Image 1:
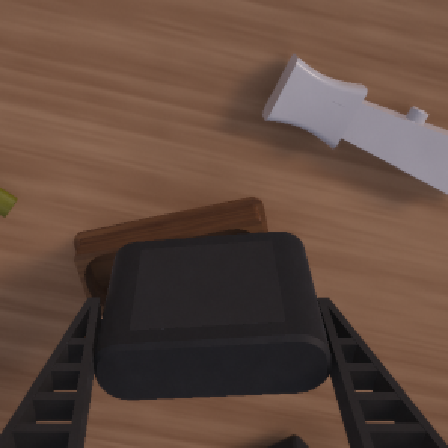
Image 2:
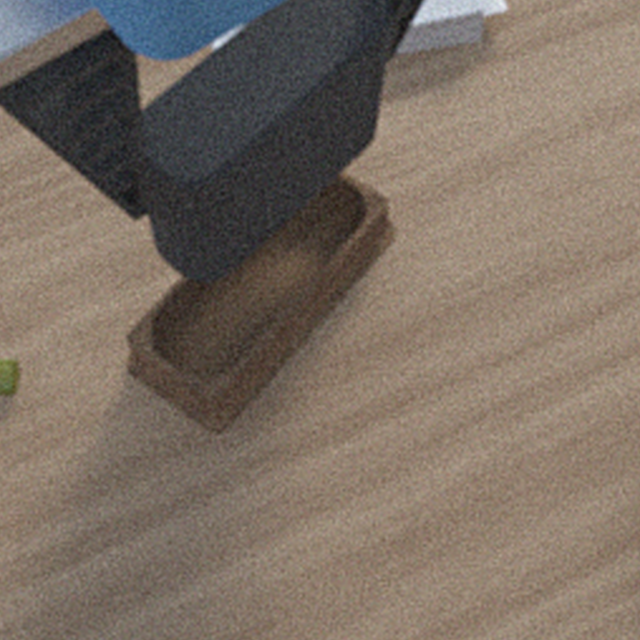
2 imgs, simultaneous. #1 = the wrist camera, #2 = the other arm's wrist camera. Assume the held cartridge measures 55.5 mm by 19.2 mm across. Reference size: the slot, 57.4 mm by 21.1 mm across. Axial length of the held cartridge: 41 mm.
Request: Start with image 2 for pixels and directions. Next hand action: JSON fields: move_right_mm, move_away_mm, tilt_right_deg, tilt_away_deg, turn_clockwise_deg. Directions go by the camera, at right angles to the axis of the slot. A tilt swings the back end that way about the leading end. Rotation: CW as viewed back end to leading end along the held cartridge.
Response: {"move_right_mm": -3.4, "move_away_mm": -14.0, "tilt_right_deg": -2, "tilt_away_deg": 7, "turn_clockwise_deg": -6}
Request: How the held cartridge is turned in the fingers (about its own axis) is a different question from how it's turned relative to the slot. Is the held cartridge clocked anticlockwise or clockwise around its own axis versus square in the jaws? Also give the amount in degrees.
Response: Anticlockwise, 7 deg
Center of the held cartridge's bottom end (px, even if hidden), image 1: (208, 260)
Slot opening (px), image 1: (173, 270)
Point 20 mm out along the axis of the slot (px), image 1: (173, 308)
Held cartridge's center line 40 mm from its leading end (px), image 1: (210, 370)
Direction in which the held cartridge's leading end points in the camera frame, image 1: [0.05, -0.51, 0.86]
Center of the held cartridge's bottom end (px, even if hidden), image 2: (267, 182)
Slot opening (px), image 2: (261, 267)
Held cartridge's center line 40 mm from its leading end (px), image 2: (264, 70)
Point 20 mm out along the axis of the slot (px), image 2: (254, 212)
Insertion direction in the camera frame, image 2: [0.02, 0.49, 0.87]
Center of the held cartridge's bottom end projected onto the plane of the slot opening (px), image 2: (271, 211)
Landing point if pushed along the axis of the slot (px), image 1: (207, 242)
